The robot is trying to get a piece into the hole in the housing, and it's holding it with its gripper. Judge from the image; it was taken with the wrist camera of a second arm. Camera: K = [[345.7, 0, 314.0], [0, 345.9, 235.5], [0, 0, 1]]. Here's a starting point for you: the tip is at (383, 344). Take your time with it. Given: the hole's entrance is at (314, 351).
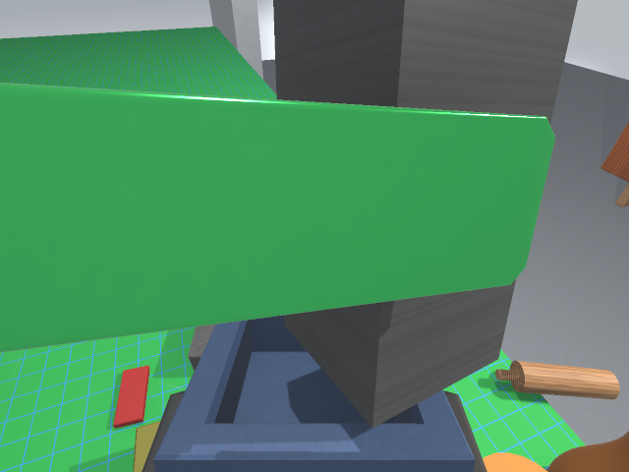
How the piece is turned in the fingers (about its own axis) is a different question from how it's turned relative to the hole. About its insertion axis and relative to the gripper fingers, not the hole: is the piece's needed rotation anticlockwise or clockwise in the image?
clockwise

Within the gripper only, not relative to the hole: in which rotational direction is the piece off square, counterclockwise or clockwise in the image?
Counterclockwise

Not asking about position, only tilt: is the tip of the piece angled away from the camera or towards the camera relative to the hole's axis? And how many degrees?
0 degrees

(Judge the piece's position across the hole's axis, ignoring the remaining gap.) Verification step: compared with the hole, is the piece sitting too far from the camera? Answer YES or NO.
YES

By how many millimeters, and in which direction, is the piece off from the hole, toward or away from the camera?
1.8 mm away from the camera

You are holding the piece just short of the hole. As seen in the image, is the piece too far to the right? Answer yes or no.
Yes

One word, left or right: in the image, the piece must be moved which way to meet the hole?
left

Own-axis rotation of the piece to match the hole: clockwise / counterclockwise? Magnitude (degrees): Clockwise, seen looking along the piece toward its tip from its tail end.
clockwise, 30 degrees

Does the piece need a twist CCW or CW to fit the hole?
It needs a 30° twist CW.

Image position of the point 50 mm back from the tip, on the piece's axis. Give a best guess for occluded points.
(408, 30)

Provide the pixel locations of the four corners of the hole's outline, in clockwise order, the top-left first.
(249, 309), (379, 309), (415, 418), (213, 418)

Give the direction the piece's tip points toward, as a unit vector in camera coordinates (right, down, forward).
[0.00, 0.94, 0.34]

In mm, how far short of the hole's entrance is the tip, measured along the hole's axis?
1.4 mm

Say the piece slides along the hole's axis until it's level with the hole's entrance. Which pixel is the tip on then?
(382, 350)
